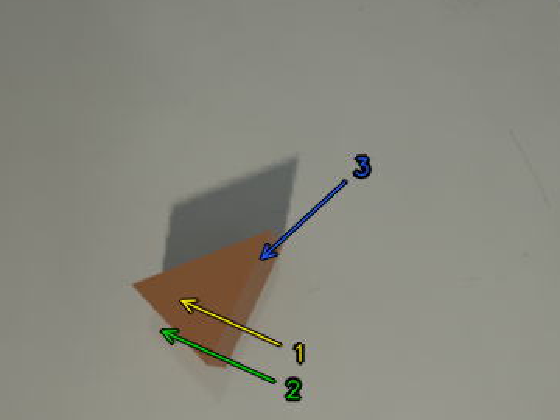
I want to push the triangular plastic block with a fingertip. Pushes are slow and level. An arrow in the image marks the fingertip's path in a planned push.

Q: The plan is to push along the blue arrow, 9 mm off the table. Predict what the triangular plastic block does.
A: It slides along with almost no turn.
